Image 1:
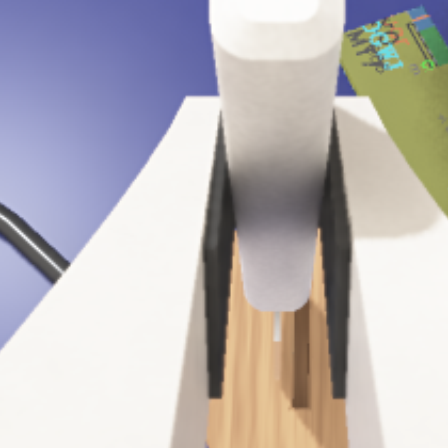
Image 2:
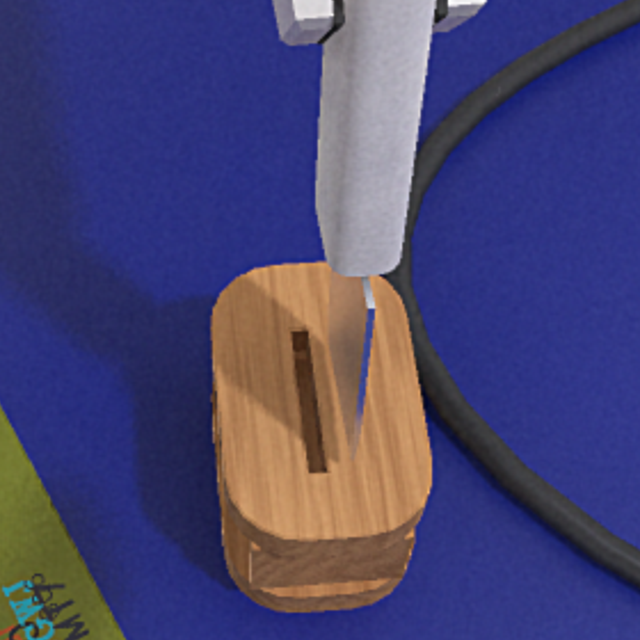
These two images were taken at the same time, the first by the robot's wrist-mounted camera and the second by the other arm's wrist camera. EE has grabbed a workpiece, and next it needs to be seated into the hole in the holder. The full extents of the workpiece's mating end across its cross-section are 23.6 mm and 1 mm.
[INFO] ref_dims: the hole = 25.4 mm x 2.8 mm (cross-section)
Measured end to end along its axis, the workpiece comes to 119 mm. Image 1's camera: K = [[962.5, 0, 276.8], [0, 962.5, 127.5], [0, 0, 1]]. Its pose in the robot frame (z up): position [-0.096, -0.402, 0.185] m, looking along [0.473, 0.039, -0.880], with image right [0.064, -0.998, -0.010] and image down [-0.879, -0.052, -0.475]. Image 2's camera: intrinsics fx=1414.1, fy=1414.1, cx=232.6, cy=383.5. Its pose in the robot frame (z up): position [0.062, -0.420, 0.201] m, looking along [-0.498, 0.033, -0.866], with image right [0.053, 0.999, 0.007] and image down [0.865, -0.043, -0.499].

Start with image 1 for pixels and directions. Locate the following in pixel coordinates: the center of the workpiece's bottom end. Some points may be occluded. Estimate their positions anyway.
(277, 319)
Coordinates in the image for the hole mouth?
(301, 337)
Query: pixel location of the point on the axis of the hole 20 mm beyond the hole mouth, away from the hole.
(303, 303)
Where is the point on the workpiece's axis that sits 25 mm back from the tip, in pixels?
(277, 284)
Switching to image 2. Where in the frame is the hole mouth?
(308, 398)
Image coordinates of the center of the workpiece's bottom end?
(340, 400)
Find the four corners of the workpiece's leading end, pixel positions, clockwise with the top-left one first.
(328, 345), (331, 345), (353, 458), (350, 458)
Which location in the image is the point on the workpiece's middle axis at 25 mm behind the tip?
(350, 301)
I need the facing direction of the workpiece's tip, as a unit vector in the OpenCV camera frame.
[0.01, 0.56, 0.83]
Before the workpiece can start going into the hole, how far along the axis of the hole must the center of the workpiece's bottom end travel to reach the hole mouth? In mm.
3 mm
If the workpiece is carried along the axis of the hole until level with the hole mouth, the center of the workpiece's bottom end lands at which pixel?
(339, 409)
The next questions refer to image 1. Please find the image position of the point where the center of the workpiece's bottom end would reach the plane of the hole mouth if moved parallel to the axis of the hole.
(277, 324)
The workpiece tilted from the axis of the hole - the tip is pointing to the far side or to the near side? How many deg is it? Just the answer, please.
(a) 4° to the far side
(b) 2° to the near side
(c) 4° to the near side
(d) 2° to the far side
a
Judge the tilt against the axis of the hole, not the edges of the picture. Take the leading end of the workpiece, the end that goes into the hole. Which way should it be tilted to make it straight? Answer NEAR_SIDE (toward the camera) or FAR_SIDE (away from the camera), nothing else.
NEAR_SIDE
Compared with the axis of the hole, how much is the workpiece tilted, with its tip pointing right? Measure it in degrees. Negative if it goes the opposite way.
-1
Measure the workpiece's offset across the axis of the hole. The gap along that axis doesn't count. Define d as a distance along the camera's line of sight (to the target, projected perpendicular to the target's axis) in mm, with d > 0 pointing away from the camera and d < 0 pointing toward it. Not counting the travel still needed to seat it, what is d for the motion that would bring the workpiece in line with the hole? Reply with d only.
-2
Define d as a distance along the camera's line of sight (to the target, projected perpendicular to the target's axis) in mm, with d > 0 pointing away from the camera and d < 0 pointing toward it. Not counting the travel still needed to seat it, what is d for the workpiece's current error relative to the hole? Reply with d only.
2
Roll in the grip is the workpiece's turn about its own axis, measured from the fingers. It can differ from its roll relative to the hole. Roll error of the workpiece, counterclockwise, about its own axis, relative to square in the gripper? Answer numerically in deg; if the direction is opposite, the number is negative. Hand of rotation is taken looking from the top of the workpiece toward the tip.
0
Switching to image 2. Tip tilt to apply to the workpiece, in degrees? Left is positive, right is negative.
+2°
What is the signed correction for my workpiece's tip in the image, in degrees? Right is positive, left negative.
-2°
